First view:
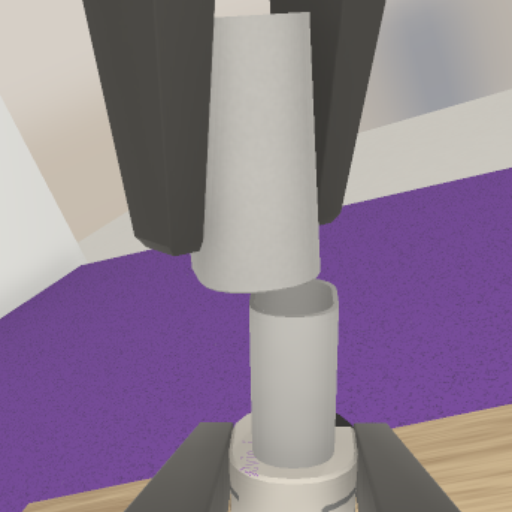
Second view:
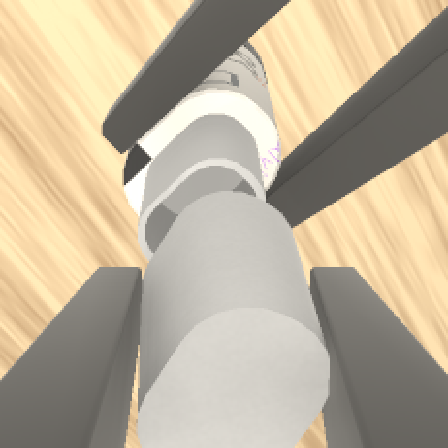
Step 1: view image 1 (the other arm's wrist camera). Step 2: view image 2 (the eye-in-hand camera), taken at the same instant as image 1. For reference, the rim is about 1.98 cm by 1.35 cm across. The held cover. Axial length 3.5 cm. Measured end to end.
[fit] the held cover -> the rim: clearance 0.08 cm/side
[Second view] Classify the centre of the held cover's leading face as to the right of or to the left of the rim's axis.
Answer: right
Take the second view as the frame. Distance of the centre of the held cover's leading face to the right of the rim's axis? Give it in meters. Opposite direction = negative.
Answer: +0.002
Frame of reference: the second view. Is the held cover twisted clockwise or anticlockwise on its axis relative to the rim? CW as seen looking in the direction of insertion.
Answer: anticlockwise
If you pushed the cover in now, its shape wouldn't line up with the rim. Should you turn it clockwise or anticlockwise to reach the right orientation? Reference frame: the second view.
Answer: Turn it clockwise.
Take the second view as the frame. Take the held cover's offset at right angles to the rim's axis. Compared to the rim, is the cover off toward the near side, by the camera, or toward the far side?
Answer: Toward the far side, 6 mm.
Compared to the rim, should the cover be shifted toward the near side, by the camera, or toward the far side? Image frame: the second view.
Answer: Toward the near side, 6 mm.
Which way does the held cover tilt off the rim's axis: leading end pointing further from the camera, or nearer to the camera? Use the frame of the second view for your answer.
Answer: nearer
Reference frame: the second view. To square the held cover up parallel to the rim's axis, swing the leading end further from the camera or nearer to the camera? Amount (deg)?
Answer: 3° further
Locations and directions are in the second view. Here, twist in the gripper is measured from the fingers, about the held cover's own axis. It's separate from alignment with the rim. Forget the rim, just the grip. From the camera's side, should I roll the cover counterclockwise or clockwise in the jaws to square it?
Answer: counterclockwise
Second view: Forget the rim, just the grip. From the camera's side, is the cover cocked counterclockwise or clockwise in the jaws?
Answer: clockwise
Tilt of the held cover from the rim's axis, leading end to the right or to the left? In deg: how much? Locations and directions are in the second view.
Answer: 2° left
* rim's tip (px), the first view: (294, 295)
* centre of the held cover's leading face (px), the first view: (254, 269)
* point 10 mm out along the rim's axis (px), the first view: (294, 230)
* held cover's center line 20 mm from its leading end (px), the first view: (243, 133)
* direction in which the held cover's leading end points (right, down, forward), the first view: [0.05, 0.89, 0.46]
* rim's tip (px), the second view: (201, 220)
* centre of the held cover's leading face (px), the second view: (217, 269)
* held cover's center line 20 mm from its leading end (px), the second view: (225, 338)
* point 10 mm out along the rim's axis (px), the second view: (201, 245)
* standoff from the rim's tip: 0.003 m
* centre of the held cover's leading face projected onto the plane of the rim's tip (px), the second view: (217, 261)
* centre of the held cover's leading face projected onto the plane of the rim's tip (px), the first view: (255, 290)
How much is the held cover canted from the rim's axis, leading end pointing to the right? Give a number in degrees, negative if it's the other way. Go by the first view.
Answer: +3
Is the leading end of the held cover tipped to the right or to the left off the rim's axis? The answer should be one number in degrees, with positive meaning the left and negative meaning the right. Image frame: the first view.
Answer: -3
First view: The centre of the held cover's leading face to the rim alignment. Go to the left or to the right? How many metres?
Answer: 0.006 m right
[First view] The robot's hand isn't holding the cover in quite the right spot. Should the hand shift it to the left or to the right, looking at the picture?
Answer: It should shift it to the right.
